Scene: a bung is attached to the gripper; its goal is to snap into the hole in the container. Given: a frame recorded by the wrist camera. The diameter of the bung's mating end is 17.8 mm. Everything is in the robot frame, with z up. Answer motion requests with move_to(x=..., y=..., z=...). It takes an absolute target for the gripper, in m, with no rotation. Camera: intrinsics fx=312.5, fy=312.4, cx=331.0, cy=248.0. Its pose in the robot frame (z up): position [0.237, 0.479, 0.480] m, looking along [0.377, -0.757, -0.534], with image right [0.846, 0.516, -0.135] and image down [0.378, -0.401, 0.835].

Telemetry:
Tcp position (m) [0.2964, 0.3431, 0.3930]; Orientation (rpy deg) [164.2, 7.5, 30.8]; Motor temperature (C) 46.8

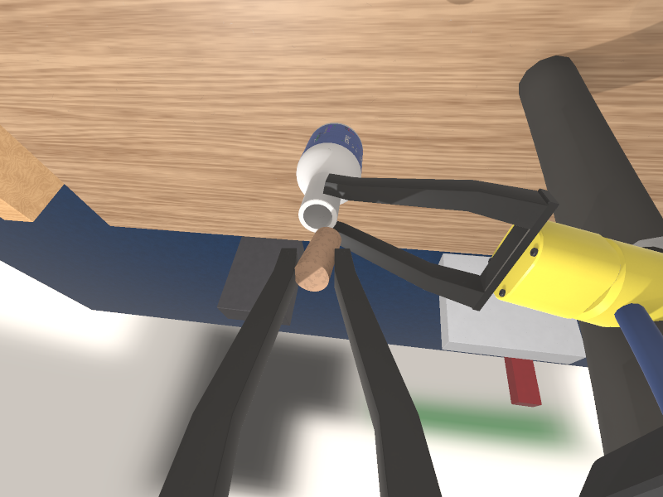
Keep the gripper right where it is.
move_to(x=0.2964, y=0.3431, z=0.3930)

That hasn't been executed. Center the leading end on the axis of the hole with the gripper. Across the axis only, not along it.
move_to(x=0.2853, y=0.3466, z=0.3900)
